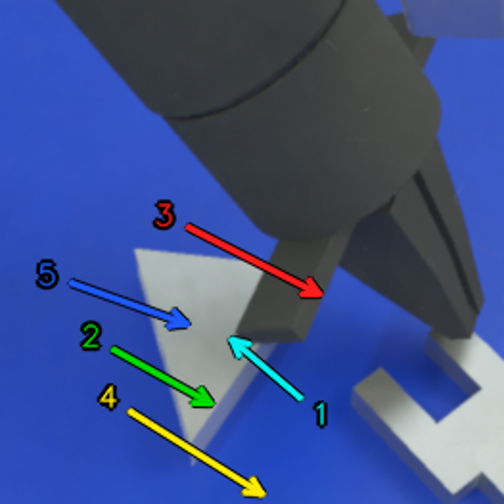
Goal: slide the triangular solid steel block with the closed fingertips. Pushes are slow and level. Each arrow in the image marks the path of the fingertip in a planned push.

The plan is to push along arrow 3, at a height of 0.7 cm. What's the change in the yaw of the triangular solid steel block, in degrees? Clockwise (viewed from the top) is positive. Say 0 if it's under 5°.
17
